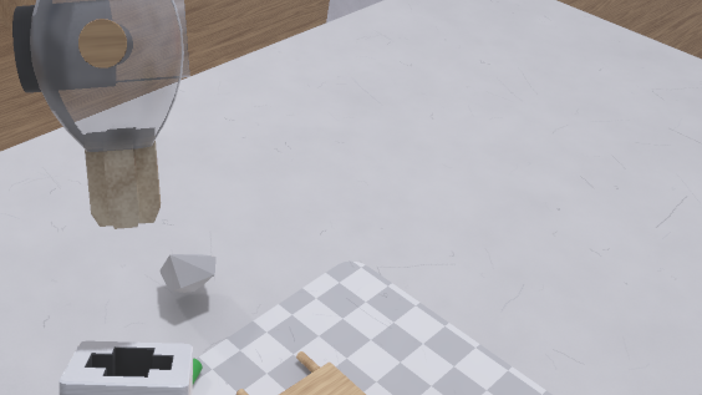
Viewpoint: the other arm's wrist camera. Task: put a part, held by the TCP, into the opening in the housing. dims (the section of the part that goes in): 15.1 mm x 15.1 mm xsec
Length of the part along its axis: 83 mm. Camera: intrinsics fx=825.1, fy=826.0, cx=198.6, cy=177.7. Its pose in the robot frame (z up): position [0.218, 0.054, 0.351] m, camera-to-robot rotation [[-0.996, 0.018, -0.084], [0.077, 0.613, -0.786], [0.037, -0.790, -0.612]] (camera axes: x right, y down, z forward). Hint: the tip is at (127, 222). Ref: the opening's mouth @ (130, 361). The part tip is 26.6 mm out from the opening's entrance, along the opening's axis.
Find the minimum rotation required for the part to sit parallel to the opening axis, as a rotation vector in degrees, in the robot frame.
[2, -5, -3]
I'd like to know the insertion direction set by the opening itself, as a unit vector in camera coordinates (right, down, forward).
[-0.02, 0.99, 0.12]
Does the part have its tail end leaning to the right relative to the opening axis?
no
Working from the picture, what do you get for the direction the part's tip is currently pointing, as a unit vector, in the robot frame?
[-0.07, 0.49, -0.87]
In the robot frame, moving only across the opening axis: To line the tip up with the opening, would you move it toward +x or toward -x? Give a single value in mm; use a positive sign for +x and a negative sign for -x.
-1
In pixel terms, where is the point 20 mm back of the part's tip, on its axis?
(119, 132)
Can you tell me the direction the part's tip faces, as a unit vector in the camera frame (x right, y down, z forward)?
[0.08, 0.98, 0.16]
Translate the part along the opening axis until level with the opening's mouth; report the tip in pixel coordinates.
(126, 338)
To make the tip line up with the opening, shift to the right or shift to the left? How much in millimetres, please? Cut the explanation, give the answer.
1 mm right
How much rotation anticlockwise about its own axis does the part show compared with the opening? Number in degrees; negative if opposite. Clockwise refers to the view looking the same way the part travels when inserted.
+3
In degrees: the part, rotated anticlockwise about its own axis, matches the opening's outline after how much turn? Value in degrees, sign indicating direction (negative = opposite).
-3
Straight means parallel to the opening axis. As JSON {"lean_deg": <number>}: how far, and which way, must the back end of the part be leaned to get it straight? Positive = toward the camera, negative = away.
{"lean_deg": -2}
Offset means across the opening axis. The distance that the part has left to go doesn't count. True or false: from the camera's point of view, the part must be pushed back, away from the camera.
False
